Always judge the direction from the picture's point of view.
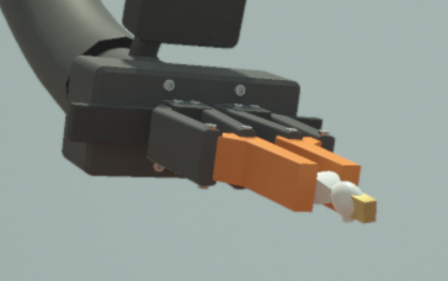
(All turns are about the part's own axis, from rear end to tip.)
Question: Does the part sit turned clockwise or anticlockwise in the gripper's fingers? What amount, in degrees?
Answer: Anticlockwise, 9°
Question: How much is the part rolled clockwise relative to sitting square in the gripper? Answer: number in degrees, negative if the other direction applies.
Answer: -9
